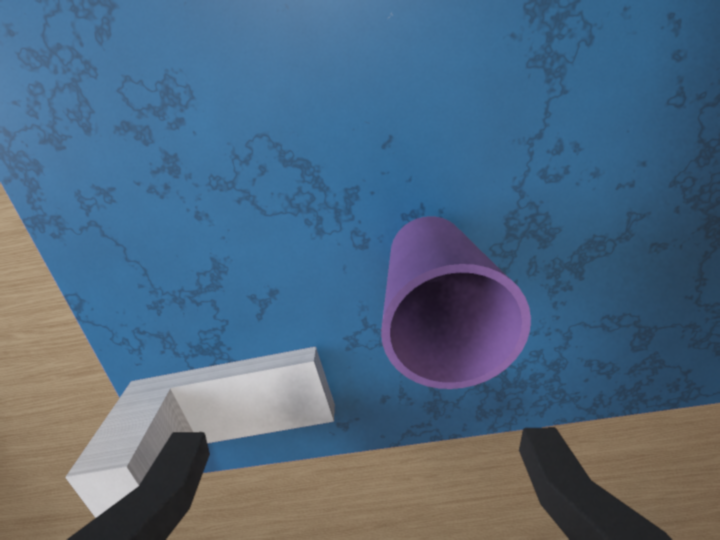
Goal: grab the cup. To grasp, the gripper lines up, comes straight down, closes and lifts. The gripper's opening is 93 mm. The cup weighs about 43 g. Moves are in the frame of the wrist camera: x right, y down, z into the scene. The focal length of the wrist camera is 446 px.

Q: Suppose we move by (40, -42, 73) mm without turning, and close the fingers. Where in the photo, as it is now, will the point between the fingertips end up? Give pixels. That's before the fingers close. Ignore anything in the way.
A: (448, 290)

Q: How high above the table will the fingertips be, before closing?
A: 53 mm

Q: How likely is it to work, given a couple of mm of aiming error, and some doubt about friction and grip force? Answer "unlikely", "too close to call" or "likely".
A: likely

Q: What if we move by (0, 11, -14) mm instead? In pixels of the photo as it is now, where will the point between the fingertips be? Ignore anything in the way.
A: (364, 503)

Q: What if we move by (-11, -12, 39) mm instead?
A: (333, 372)

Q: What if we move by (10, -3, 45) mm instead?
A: (389, 392)

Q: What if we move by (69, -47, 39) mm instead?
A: (543, 280)

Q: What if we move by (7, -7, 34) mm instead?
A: (382, 386)

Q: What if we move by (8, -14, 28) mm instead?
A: (386, 373)

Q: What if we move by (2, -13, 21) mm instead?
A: (369, 381)

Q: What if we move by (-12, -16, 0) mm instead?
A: (322, 386)
